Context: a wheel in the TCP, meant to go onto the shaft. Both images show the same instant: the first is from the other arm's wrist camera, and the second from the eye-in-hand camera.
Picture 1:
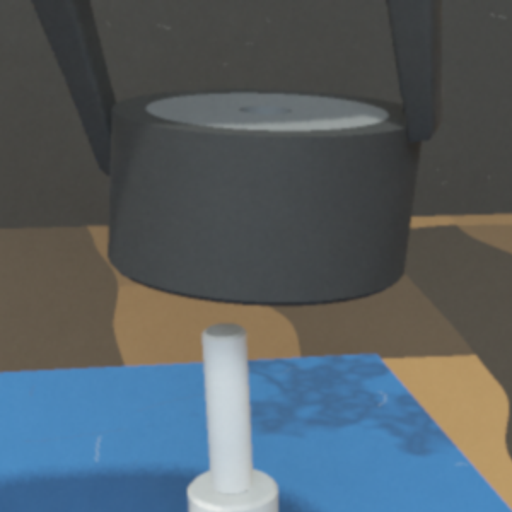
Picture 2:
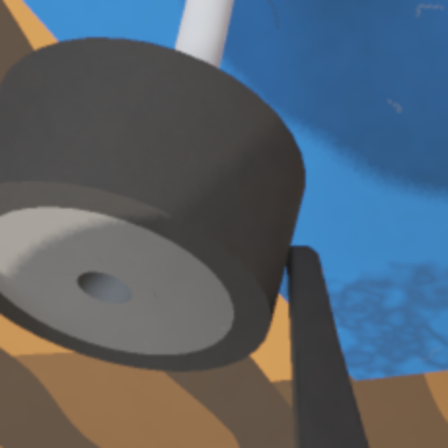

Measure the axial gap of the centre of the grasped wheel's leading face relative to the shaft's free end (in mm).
9.6 mm
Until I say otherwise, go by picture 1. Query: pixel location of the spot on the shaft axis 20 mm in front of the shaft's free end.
(217, 198)
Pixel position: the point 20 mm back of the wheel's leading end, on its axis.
(264, 123)
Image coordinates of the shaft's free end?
(223, 330)
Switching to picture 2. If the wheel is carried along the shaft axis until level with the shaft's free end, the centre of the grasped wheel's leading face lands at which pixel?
(163, 98)
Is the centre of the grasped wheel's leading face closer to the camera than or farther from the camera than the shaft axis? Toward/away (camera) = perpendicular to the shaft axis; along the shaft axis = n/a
farther
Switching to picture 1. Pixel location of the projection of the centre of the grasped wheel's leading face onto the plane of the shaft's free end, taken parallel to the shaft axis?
(255, 325)
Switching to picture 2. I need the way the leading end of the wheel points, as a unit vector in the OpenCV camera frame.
[0.24, -0.87, 0.43]
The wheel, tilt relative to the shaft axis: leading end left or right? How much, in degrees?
right, 4°
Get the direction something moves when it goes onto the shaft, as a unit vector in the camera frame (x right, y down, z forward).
[0.16, -0.84, 0.52]
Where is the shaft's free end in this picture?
(190, 86)
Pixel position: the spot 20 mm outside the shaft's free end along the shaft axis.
(165, 199)
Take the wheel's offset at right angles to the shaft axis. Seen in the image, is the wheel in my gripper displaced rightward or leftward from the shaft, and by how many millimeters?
Leftward, 3.3 mm
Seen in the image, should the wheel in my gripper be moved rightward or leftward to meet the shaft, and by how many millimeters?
Rightward, 3.3 mm
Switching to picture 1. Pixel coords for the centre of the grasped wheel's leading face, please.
(252, 263)
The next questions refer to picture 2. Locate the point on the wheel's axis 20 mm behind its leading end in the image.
(108, 275)
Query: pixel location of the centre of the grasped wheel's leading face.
(150, 150)
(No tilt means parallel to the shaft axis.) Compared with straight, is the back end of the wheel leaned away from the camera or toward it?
Away from the camera
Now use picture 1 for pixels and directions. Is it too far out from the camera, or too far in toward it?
Too far out from the camera, 1.1 mm.
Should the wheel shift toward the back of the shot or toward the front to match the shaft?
Toward the front
